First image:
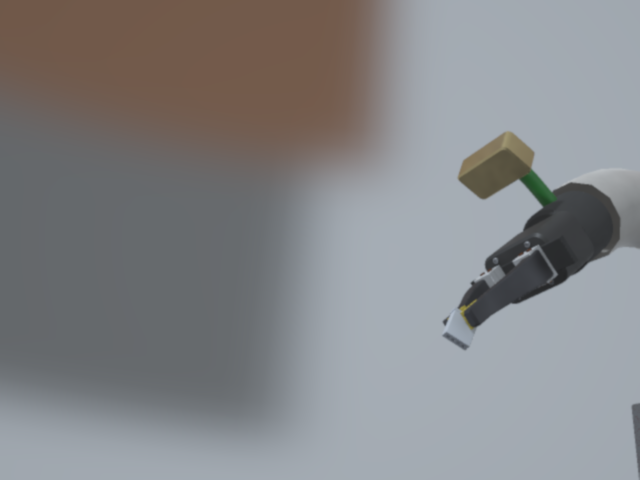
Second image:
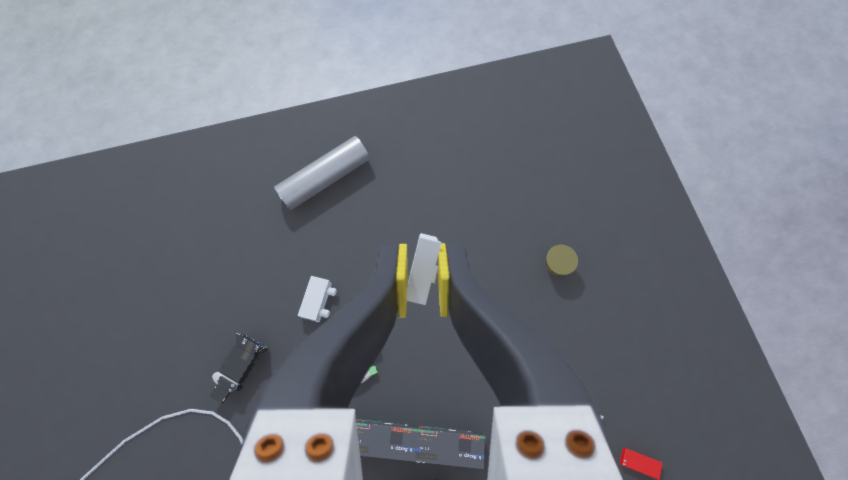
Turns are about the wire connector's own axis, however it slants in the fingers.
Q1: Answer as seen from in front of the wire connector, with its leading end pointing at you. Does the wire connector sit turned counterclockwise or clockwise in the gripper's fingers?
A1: Counterclockwise

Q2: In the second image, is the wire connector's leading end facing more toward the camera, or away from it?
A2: Away
